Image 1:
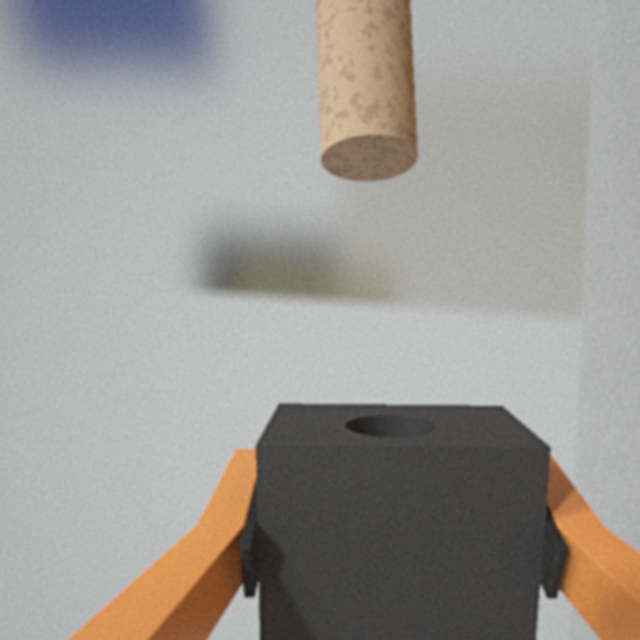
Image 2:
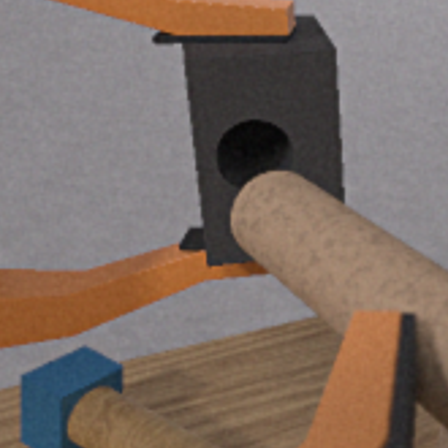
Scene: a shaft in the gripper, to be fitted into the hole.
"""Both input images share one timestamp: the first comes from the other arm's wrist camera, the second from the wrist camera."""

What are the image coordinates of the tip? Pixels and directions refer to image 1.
x=369, y=159

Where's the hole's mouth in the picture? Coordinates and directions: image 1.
x=390, y=425

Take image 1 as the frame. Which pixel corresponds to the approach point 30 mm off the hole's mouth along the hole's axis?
x=395, y=233

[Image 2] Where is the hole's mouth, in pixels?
x=255, y=156

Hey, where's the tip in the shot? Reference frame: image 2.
x=275, y=215

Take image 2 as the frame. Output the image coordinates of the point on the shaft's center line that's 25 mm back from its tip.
x=345, y=267

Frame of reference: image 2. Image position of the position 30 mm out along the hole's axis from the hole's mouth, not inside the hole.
x=269, y=214

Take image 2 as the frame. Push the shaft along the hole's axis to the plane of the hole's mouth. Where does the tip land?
x=255, y=136

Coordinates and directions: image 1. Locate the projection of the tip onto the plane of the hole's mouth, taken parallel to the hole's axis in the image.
x=365, y=424

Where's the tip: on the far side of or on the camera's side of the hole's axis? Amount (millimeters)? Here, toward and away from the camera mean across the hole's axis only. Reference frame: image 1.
0.1 mm to the far side

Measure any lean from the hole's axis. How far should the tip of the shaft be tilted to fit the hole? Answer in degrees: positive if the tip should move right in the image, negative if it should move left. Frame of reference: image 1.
-3°

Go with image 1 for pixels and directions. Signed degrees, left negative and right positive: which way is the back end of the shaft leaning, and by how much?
-3°

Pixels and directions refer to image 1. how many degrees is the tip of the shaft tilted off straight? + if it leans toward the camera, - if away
+16°

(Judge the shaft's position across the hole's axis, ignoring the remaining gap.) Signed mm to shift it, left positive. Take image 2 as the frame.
0.9 mm

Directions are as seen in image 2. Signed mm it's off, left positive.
-0.9 mm
